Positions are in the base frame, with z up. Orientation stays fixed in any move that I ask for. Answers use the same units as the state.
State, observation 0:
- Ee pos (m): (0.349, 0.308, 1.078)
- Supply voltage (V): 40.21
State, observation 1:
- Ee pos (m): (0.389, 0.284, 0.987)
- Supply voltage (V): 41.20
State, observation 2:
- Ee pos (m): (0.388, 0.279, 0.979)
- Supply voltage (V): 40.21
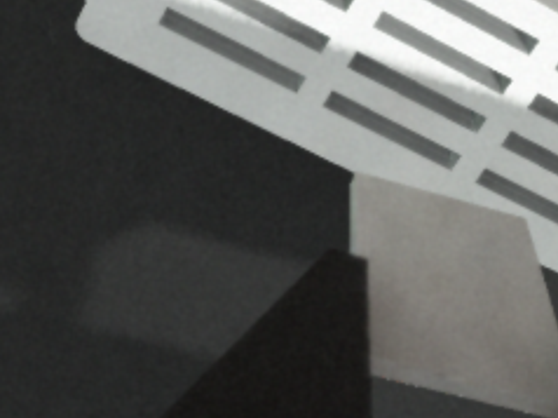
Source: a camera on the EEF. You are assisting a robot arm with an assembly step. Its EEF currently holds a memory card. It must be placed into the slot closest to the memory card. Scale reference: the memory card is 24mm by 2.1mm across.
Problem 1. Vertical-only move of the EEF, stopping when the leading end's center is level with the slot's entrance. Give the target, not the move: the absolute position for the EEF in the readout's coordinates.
(0.388, 0.279, 0.947)

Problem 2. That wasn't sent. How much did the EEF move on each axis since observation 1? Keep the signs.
(-0.001, -0.005, -0.008)

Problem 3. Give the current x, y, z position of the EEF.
(0.388, 0.279, 0.979)
